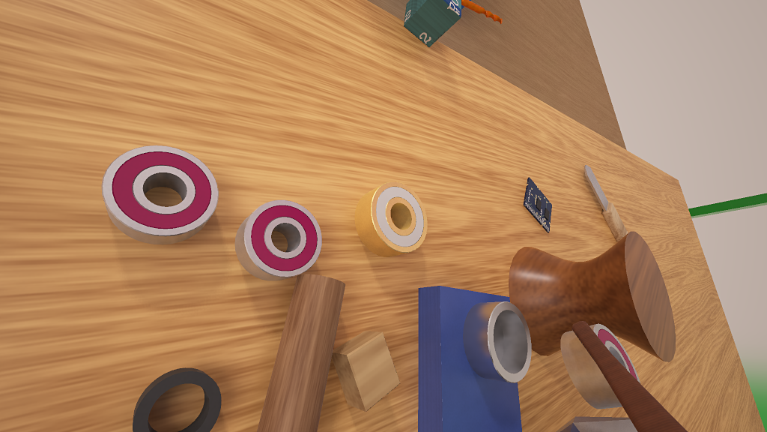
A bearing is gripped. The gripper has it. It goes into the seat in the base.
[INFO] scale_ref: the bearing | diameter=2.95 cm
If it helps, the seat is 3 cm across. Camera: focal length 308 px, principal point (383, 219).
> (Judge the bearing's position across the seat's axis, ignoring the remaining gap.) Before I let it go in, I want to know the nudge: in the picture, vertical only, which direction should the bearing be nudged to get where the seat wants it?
Up
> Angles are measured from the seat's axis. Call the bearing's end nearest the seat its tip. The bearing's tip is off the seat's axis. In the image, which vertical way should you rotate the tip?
Up
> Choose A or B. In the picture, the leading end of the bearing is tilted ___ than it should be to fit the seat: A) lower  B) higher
A
